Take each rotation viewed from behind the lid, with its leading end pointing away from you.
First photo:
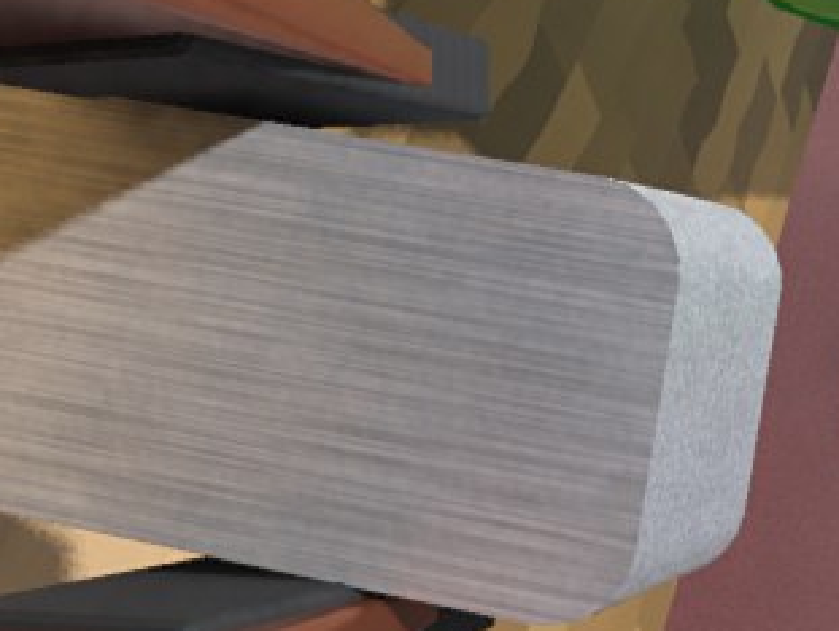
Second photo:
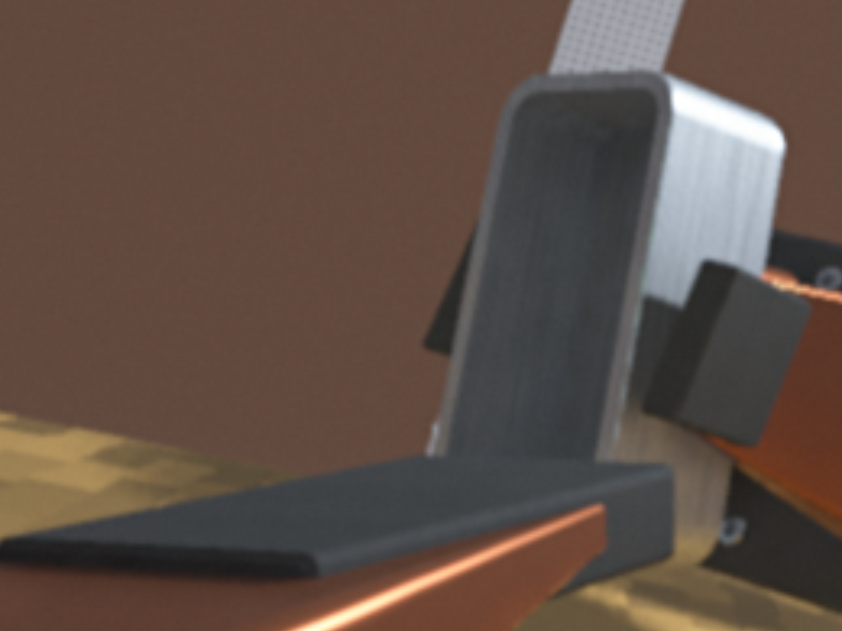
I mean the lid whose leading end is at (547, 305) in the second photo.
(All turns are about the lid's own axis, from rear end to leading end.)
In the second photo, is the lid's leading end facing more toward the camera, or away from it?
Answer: Toward

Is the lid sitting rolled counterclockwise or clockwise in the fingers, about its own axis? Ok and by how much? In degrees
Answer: 10° clockwise

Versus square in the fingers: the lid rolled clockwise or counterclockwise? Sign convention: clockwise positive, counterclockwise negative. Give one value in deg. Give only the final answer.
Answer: 10
